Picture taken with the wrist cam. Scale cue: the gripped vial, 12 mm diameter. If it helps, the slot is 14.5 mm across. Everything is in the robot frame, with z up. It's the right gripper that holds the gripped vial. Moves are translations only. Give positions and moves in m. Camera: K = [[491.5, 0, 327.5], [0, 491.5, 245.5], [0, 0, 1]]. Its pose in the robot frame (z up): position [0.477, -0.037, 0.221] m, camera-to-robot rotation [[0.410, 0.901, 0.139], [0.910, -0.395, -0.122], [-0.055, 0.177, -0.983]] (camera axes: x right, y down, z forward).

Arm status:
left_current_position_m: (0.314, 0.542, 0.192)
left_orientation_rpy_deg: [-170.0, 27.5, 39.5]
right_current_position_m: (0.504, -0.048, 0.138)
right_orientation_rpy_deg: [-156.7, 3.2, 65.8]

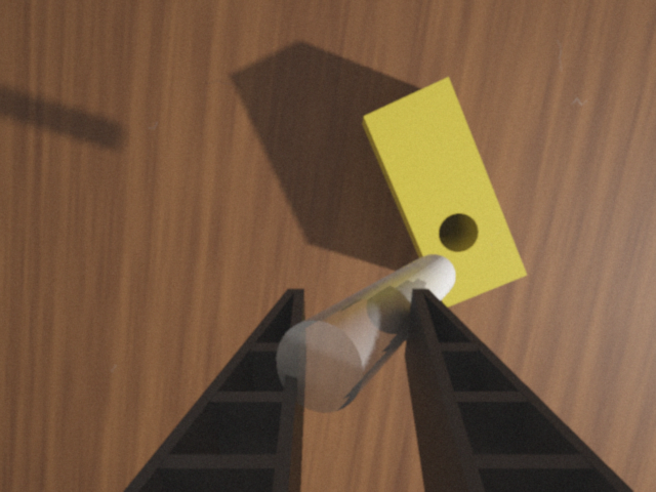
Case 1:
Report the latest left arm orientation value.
[-170.0, 27.5, 39.5]
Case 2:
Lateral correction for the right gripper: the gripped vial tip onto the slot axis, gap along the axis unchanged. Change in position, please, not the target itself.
(0.002, 0.016, 0.000)
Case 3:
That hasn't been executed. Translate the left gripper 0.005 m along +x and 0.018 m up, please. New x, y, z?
(0.319, 0.542, 0.210)
